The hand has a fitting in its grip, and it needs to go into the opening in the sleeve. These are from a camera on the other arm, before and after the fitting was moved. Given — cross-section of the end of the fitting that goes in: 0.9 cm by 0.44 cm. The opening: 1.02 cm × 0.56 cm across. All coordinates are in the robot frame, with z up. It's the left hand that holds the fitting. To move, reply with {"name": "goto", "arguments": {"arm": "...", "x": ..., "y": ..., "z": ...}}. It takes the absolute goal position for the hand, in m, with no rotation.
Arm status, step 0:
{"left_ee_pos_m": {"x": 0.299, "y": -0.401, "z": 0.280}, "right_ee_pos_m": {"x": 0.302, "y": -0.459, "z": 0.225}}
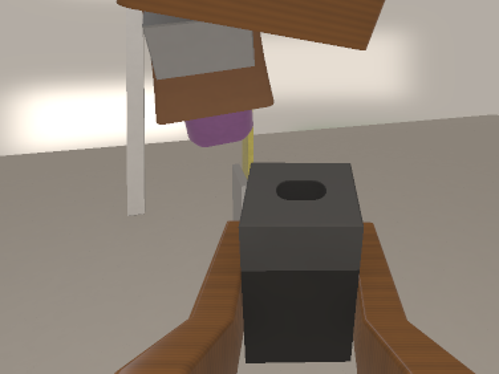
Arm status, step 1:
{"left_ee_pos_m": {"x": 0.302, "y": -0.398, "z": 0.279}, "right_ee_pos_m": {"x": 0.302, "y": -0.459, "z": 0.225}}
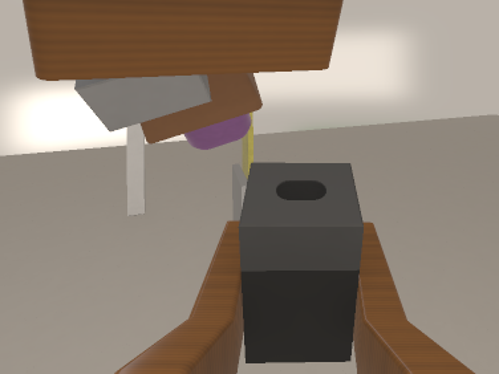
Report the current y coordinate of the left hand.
-0.398 m
